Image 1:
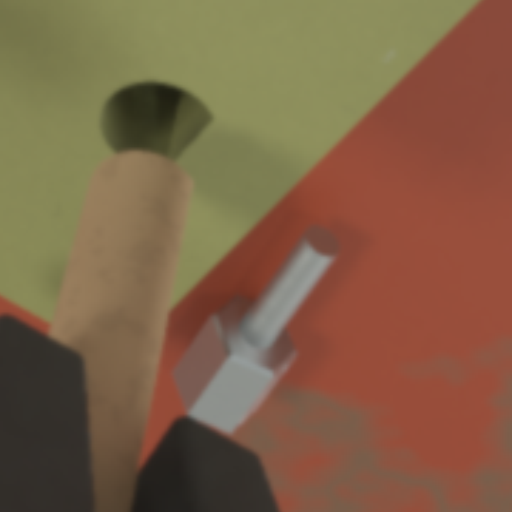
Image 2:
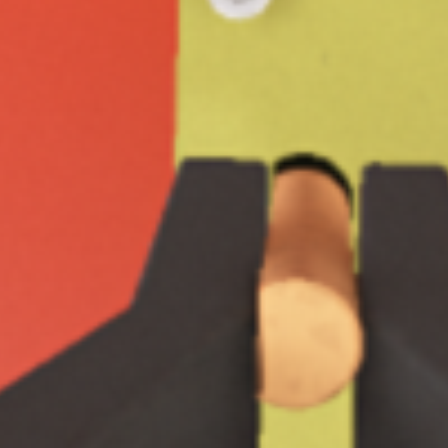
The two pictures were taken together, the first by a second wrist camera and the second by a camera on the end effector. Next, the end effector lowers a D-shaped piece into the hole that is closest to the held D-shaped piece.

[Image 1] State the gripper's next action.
It's lined up and straight, so guide it straight in.
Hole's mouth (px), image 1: [158, 127]
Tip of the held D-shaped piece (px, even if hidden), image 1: [144, 189]
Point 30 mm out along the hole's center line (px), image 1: [89, 433]
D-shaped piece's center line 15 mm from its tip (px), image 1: [110, 339]
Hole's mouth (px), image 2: [303, 204]
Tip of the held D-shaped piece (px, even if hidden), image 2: [302, 216]
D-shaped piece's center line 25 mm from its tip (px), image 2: [299, 270]
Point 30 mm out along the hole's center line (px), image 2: [299, 265]
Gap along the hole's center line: 7.1 mm
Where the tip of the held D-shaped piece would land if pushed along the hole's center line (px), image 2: [303, 204]
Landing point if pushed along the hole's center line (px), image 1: [158, 127]
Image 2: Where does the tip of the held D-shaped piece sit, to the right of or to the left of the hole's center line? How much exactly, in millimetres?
0.0 mm
